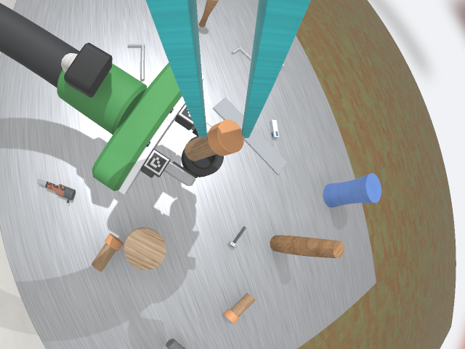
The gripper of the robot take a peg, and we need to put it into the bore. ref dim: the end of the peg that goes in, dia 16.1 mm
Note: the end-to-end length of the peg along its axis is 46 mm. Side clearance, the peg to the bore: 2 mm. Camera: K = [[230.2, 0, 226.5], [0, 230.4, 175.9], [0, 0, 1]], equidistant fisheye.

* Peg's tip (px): x=193, y=150
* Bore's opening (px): x=203, y=155
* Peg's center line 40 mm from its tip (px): x=225, y=138
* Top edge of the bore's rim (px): x=204, y=143
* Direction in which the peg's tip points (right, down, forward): [-0.63, 0.12, 0.77]

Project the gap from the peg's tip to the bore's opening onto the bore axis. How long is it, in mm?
Unclear from nearly end-on: probably 0 to 20 mm. A side view would settle it.
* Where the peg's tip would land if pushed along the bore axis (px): x=192, y=152
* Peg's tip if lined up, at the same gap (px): x=205, y=153
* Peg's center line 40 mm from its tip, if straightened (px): x=202, y=139

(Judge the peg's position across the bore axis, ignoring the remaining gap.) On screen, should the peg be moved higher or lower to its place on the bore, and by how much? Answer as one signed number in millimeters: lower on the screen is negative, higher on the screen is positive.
-1.9 mm

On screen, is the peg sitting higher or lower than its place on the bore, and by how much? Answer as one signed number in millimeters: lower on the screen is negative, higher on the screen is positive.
+1.9 mm

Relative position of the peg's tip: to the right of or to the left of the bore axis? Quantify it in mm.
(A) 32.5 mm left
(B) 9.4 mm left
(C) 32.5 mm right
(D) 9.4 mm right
B

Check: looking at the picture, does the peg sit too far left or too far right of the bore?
Too far left

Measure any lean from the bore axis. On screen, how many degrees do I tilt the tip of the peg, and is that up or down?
4°, up

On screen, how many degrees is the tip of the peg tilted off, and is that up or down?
4°, down
